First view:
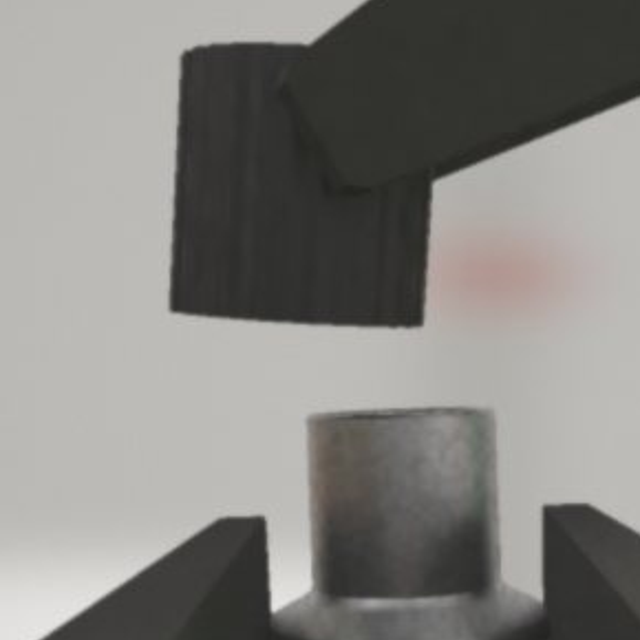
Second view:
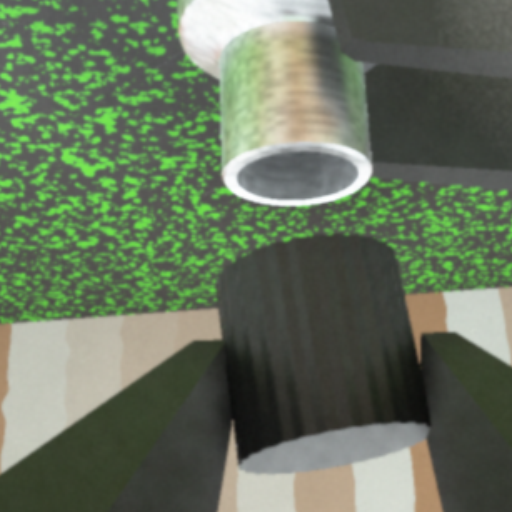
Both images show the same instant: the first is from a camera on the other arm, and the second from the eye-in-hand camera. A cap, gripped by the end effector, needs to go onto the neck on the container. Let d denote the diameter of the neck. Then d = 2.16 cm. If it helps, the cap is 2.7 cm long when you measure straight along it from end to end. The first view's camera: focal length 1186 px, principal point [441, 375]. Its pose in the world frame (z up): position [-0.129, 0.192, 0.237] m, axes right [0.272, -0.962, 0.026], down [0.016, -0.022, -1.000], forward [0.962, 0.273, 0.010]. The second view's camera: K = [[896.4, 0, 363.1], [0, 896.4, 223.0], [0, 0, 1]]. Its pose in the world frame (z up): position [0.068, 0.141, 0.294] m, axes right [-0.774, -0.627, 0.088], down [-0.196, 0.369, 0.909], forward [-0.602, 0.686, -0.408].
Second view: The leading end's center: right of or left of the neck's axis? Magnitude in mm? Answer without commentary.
right, 0.5 mm
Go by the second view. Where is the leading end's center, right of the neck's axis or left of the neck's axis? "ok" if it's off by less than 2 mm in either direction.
ok
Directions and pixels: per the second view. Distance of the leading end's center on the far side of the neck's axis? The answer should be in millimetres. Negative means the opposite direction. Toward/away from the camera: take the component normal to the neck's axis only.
11.7
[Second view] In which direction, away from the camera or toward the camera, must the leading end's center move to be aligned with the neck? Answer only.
toward
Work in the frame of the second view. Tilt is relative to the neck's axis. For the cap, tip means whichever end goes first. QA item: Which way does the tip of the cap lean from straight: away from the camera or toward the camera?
The tip leans 4° away from the camera.
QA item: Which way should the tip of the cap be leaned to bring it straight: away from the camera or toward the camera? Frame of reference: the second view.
The tip should be leaned 4° toward the camera.
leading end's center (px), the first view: [297, 318]
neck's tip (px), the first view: [400, 410]
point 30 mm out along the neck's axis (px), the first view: [391, 146]
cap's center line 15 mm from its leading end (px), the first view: [305, 180]
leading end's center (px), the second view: [306, 272]
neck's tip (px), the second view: [297, 177]
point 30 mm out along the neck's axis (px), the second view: [309, 385]
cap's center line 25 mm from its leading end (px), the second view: [334, 435]
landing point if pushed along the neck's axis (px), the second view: [302, 207]
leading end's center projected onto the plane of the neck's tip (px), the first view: [301, 415]
